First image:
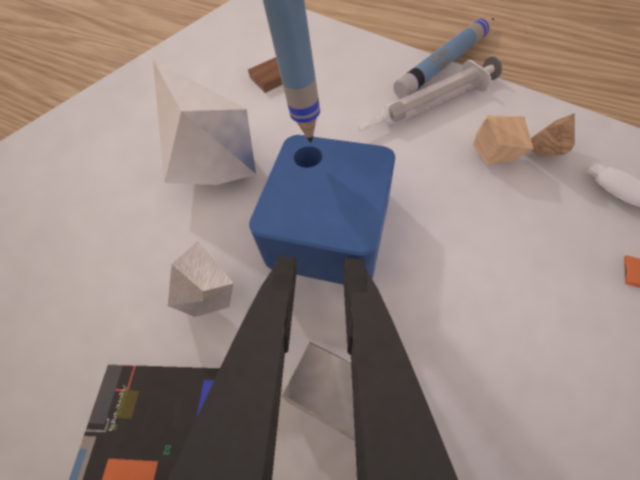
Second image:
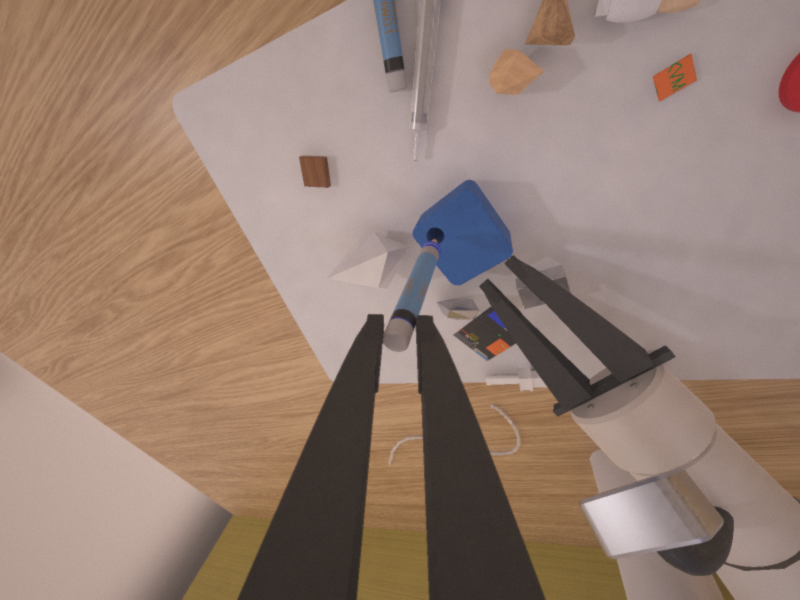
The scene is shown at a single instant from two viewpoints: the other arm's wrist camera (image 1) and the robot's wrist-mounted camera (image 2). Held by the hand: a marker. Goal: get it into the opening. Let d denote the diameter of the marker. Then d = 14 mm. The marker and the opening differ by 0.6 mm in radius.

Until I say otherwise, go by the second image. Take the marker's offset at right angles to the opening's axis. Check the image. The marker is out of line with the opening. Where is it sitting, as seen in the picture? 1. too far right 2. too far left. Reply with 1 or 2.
1
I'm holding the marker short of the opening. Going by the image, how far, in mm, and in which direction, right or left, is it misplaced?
1.1 mm, right
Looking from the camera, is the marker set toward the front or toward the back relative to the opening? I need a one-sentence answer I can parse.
It is set toward the front.
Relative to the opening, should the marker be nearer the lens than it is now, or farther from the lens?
Farther
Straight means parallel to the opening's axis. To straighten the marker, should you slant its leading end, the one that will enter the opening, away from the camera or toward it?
away
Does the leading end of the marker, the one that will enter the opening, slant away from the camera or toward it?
toward
